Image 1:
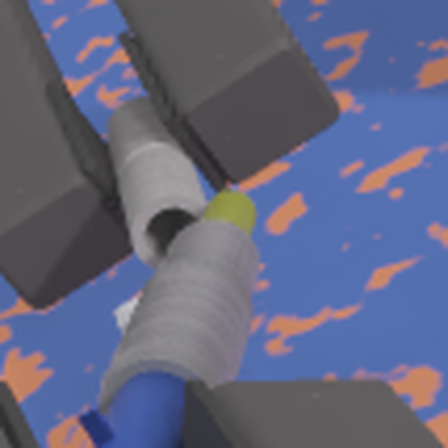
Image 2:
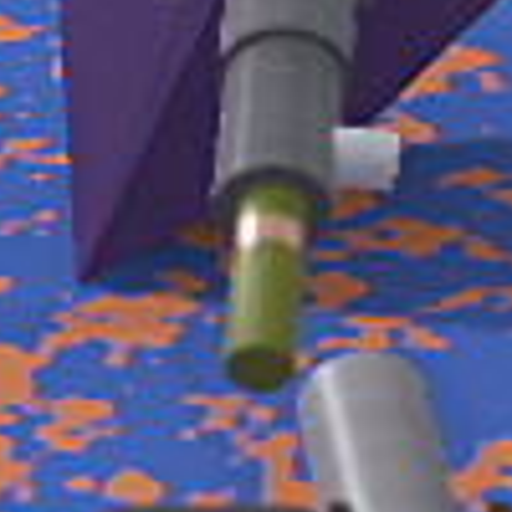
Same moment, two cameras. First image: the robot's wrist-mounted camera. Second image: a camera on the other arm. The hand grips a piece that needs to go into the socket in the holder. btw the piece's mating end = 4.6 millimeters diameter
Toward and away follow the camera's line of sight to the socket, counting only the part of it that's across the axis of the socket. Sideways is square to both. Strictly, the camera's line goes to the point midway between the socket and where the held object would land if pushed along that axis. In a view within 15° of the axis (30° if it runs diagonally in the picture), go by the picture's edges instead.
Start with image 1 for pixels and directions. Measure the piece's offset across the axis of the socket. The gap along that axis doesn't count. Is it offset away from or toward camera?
Toward
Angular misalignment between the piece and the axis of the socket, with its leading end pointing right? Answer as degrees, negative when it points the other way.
11.8
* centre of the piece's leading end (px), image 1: (231, 213)
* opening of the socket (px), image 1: (173, 234)
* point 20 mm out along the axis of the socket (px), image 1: (195, 307)
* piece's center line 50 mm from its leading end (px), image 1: (157, 414)
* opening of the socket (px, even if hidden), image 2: (359, 400)
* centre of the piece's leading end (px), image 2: (258, 369)
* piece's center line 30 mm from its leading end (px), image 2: (285, 57)
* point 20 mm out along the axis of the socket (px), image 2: (311, 208)
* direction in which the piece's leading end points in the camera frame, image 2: [-0.18, 0.76, -0.62]
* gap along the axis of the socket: 3.3 mm
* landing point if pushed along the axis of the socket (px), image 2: (266, 403)
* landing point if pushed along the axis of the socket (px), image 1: (227, 202)
